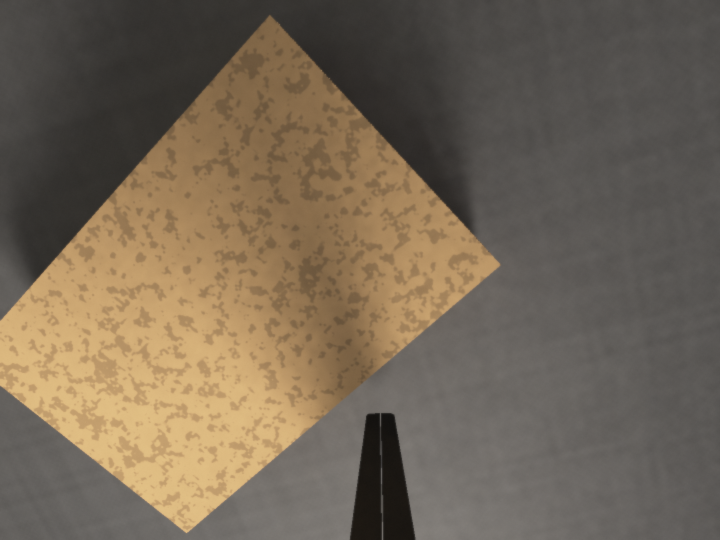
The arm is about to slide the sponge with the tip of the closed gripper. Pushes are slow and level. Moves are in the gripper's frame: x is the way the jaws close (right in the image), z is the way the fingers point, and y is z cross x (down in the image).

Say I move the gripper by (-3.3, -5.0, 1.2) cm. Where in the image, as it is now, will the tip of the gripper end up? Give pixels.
(242, 241)

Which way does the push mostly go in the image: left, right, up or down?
up

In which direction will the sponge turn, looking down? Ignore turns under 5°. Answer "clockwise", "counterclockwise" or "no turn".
counterclockwise

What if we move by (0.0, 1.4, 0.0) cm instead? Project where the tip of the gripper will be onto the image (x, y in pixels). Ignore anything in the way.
(381, 459)

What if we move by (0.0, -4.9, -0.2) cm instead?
(377, 269)
